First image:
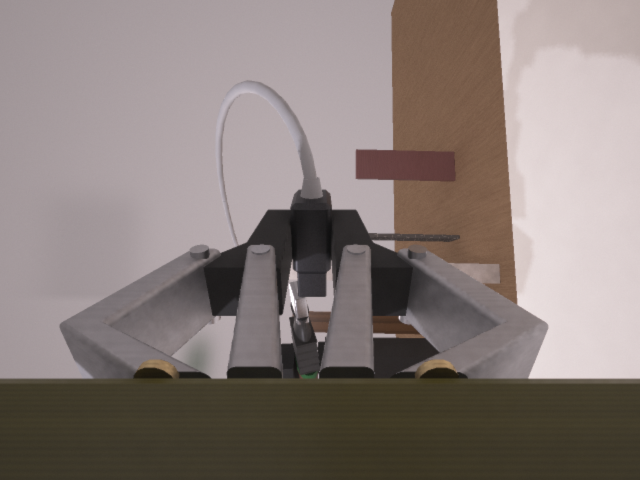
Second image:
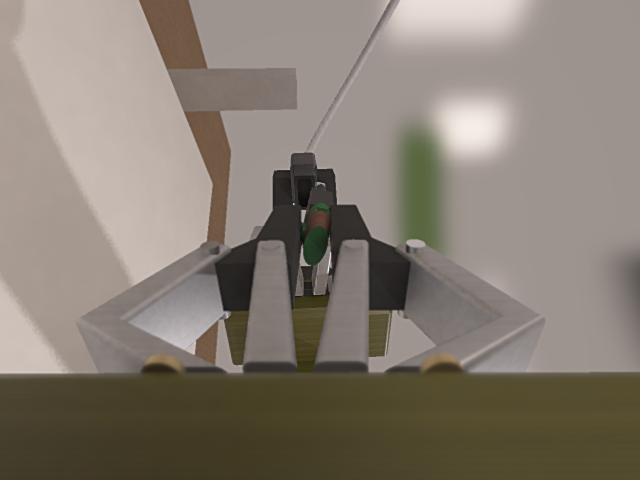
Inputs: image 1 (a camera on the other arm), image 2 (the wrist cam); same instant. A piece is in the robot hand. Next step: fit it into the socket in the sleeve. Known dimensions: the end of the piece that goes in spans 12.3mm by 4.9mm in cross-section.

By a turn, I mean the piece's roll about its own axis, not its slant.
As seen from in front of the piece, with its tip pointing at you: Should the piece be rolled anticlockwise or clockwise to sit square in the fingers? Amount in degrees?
Clockwise, 14°
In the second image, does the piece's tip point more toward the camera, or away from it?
Away
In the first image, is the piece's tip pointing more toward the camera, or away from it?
Toward
